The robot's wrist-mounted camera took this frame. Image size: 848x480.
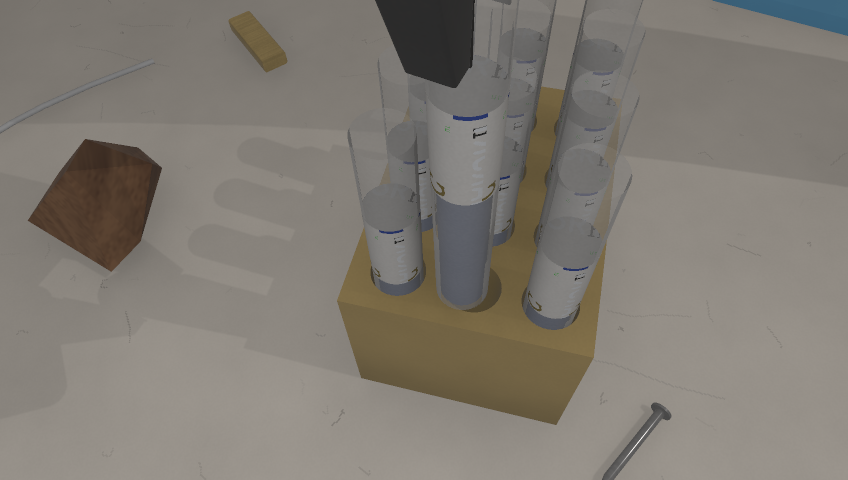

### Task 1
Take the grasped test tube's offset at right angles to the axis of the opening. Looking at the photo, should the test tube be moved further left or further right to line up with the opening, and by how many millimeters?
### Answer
Further right, 3.4 mm
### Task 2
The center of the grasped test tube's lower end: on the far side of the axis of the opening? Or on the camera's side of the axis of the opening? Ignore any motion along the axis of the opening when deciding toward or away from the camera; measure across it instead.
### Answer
camera's side
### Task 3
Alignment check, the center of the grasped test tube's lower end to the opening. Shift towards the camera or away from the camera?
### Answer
away
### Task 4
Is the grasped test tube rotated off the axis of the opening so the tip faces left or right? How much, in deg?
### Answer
1° right
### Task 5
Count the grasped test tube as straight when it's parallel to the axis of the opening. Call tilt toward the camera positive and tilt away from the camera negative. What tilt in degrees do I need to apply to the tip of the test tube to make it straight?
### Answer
+2°
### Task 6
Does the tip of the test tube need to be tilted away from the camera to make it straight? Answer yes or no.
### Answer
no
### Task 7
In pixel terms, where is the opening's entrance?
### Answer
[473, 286]
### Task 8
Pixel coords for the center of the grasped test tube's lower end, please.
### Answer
[462, 287]
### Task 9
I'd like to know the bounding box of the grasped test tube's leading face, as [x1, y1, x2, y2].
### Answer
[439, 267, 485, 308]
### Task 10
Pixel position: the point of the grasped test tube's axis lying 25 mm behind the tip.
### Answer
[463, 248]
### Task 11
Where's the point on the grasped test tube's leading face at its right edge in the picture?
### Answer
[485, 289]
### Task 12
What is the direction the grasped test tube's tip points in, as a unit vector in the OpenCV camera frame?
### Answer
[0.04, 0.51, 0.86]
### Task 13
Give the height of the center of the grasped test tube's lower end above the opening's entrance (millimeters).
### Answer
0.4
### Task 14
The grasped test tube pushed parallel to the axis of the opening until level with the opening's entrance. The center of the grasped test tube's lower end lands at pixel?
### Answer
[462, 288]
